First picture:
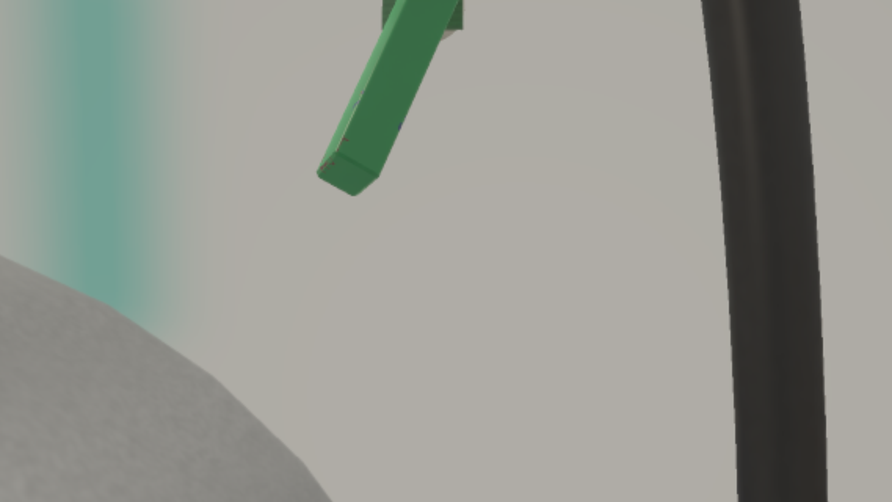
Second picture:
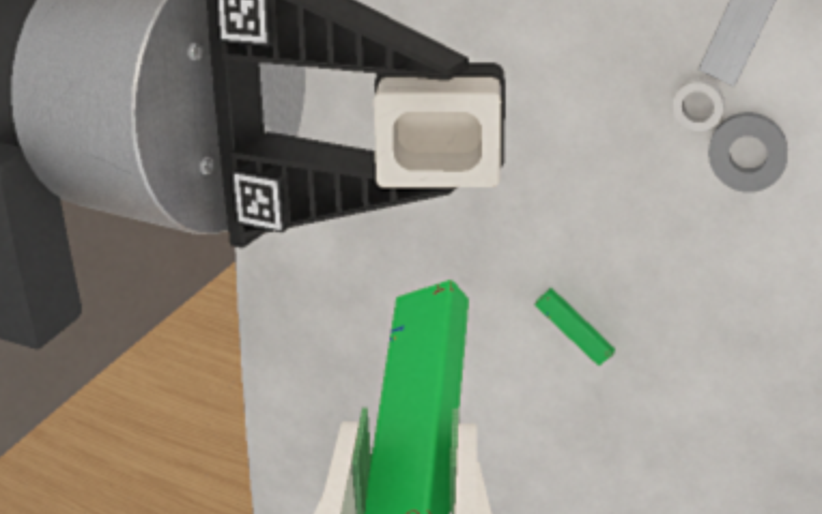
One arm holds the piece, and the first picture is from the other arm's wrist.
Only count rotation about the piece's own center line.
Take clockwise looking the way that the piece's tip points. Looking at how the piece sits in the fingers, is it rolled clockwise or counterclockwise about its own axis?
Counterclockwise
